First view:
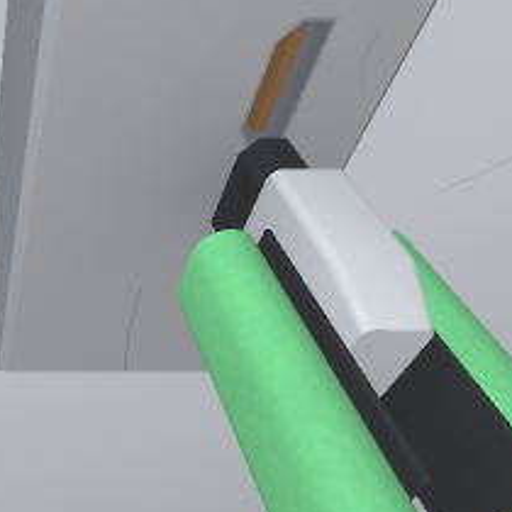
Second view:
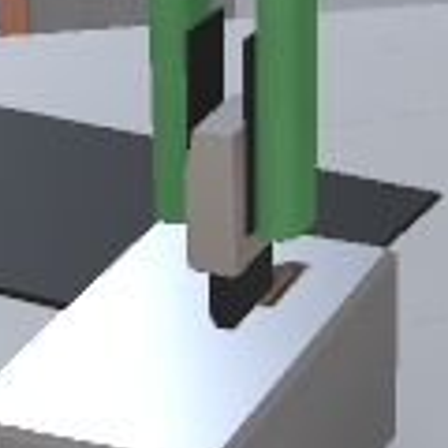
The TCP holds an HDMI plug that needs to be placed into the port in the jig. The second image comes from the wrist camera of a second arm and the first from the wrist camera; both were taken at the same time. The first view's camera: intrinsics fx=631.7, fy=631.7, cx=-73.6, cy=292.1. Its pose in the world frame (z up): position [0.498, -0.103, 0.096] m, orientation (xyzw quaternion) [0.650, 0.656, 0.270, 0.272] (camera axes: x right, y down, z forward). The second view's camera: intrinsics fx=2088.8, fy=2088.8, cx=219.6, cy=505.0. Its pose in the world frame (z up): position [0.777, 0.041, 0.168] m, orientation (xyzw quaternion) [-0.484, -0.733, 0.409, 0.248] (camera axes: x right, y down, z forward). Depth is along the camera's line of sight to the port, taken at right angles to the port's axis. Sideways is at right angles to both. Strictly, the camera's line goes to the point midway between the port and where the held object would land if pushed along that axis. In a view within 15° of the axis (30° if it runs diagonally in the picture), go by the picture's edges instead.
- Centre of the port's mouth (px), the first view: x=280, y=88
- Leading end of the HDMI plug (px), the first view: x=242, y=188
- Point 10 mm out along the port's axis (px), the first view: x=321, y=138
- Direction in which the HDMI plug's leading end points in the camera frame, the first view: [0.01, -0.71, 0.71]
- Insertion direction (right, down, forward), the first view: [0.01, -0.71, 0.71]
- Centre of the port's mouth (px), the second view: x=275, y=283
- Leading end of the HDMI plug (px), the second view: x=239, y=306
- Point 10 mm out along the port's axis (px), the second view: x=274, y=219
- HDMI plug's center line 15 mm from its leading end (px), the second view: x=236, y=207
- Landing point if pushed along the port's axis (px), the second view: x=239, y=318
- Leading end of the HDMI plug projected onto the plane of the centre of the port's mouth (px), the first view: x=237, y=179
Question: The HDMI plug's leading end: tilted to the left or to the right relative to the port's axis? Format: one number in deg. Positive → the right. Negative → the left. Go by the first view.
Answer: 0
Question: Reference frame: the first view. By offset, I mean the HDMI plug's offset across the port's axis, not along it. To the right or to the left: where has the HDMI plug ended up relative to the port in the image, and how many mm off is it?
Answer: To the left, 9 mm
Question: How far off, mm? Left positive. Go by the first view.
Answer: 9 mm
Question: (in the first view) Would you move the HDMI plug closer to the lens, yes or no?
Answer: Yes
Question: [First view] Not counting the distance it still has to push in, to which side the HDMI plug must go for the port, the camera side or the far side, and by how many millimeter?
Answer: To the camera side, 8 mm.
